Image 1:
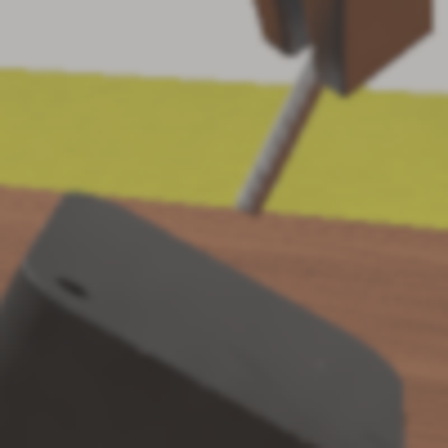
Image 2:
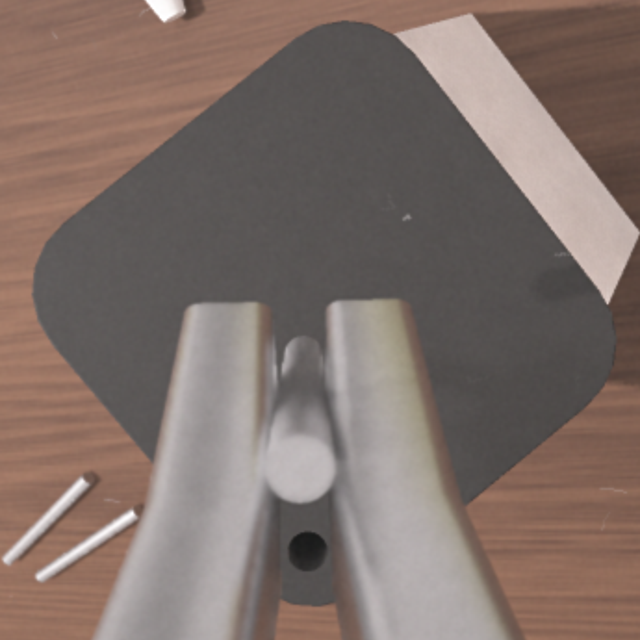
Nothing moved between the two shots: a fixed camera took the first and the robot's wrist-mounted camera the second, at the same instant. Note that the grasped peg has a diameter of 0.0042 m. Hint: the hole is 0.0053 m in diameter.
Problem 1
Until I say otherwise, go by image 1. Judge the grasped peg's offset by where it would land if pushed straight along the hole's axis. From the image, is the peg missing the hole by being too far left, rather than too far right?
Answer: No

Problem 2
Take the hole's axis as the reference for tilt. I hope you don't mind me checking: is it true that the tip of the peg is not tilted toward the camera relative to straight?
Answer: Yes

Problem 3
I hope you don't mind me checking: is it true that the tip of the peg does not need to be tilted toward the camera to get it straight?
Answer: No

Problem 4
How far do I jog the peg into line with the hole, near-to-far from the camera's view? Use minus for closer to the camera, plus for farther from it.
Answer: -22 mm

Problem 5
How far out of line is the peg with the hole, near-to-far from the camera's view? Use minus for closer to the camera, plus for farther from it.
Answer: +22 mm

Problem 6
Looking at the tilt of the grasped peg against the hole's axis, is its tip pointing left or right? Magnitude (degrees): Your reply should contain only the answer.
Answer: 3° right

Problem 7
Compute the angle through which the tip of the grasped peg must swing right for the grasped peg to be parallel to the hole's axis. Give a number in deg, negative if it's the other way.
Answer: -3
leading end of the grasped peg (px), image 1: (247, 209)
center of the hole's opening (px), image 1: (73, 288)
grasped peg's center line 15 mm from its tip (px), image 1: (293, 119)
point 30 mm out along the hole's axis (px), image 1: (179, 99)
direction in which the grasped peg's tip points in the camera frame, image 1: [-0.41, 0.86, 0.31]
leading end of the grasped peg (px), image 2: (303, 354)
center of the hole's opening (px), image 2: (307, 551)
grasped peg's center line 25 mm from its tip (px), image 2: (302, 390)
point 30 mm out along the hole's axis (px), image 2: (308, 621)
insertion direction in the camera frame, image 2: [-0.08, -0.05, 1.00]
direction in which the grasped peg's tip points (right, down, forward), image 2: [-0.08, -0.14, 0.99]
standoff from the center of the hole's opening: 17 mm
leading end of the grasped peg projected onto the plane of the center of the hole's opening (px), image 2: (303, 349)
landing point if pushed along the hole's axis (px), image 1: (191, 306)

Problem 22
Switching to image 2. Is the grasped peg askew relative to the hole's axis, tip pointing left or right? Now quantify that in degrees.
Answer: 0°

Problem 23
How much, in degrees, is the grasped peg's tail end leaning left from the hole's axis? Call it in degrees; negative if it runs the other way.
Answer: 0
